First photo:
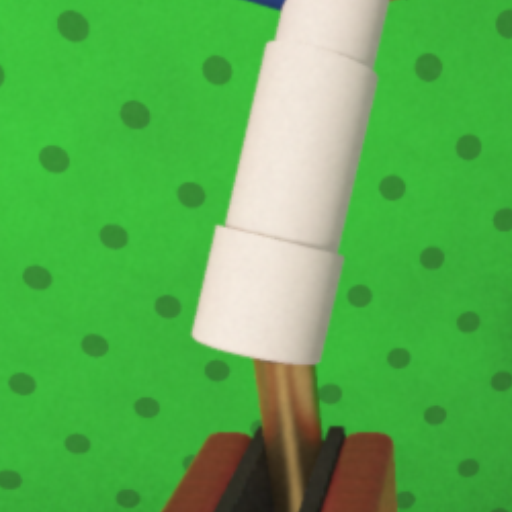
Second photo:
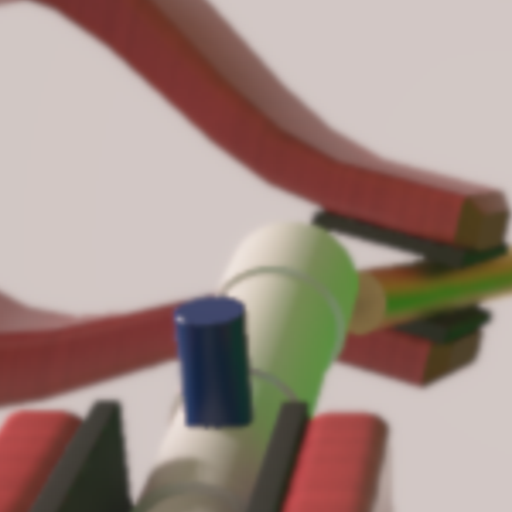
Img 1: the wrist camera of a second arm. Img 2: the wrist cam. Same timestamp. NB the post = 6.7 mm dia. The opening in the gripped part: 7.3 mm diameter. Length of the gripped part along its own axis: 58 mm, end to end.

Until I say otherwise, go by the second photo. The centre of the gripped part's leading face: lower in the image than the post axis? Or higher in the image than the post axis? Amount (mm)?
Higher, 3.5 mm
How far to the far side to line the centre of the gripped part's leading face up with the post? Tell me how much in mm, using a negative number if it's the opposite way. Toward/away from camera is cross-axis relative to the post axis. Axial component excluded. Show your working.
The second photo: leading end at [295, 278], post at [357, 301]
The first photo: leading end at [256, 350], post at [283, 347]
Let g be the gap along the axis, d the offset away from the second photo's camera, and s the offset downward in the second photo
s ≈ -3.5 mm
In the second photo it looks 5.7 mm out along the axis: 0.52 g + 0.85 d + 0.02 s = 5.7
In the first photo it looks 0.1 mm out along the axis: 0.86 g - 0.5 d + 0.08 s = 0.1
Solving: g = 3.2 mm, d = 4.8 mm
Answer: -4.8
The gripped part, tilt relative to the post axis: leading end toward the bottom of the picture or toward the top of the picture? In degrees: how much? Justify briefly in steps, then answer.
Leading end at [295, 278]
30 mm back along its center line: [239, 425]
If it were straight, that would be at [94, 311]
The difference has a component of 138.3 px toward the bottom of the picture
At about 11.97 px/mm, that's 138.3 / 11.97 = 11.6 mm
Its rear end leans asin(11.6 / 30) = 23° that way, so its leading end points toward the top of the picture
Answer: Up, 23°
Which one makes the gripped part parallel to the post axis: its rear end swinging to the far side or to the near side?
Far side
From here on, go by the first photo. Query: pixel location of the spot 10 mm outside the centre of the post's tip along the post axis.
[273, 266]
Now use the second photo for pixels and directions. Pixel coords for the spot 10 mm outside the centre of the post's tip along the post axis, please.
[304, 312]
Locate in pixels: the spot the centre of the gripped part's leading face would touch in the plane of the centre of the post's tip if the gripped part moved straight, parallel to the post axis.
[312, 276]
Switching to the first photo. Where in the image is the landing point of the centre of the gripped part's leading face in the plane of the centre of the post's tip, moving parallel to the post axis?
[260, 376]
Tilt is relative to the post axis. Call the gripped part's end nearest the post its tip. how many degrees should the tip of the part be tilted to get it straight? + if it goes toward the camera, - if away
-23°
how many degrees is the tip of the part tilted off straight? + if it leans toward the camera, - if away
+23°
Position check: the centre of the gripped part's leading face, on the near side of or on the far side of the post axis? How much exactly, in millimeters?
Near side, 5.3 mm
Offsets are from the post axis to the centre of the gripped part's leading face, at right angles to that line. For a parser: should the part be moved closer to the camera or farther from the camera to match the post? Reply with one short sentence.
It should be moved farther from the camera.
